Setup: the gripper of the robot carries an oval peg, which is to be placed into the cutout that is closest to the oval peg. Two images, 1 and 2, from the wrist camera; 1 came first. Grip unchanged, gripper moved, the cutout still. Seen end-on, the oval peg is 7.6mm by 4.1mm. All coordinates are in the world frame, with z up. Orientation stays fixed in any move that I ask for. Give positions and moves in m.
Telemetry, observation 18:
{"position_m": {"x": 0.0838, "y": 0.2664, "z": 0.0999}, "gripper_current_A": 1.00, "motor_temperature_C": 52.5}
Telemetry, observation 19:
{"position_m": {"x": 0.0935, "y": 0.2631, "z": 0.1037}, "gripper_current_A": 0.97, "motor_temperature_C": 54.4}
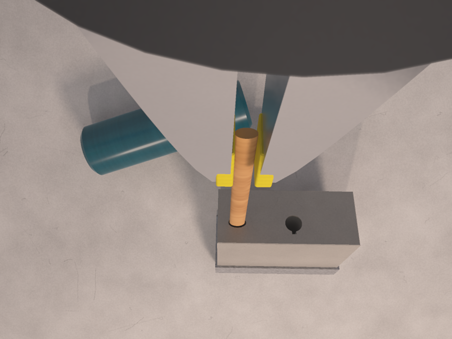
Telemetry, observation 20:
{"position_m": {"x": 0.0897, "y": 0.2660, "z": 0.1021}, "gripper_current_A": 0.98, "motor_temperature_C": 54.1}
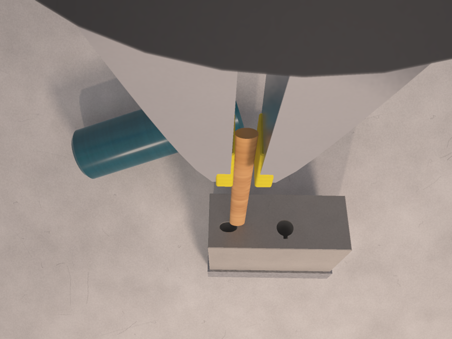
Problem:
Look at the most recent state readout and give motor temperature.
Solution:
54.1 C

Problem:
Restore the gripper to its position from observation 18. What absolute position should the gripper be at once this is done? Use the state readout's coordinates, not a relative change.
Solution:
{"x": 0.0838, "y": 0.2664, "z": 0.0999}
